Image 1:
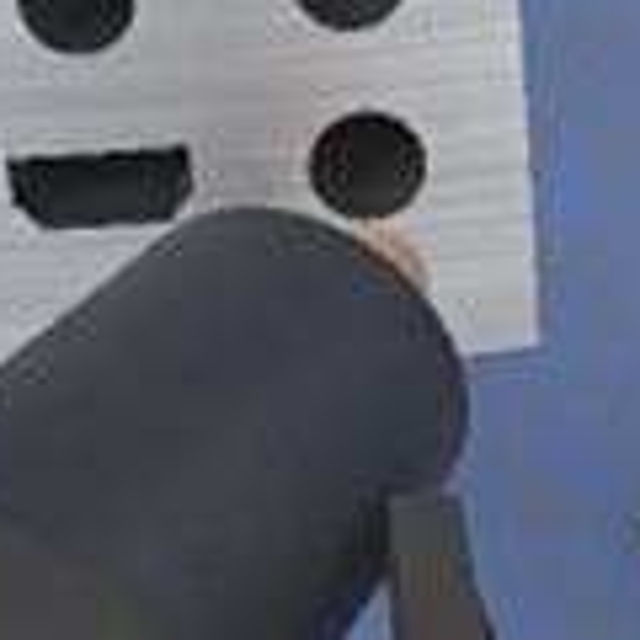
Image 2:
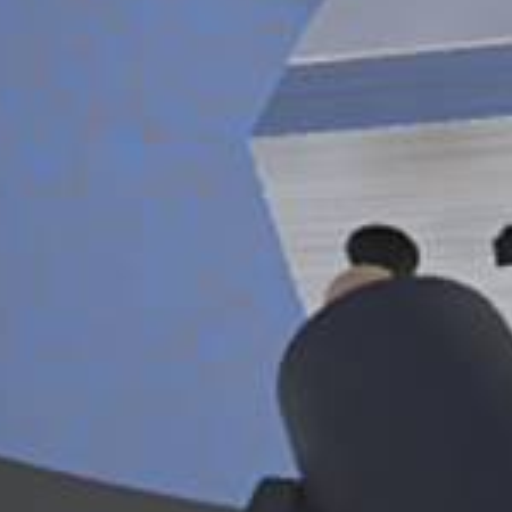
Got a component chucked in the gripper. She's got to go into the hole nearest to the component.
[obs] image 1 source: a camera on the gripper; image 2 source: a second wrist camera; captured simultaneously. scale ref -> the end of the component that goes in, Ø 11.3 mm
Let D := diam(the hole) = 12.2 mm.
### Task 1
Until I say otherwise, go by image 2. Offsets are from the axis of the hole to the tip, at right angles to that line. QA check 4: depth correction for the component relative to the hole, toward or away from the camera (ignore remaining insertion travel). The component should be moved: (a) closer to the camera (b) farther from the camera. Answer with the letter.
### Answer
b

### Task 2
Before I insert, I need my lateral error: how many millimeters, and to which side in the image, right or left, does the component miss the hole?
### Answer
1.5 mm, left

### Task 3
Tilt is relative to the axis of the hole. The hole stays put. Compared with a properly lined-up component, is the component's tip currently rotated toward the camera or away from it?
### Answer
The tip is rotated 13° away from the camera.

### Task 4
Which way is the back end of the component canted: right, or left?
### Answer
It's canted right.

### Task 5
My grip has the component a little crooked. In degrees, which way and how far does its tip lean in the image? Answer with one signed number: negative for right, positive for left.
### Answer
22°
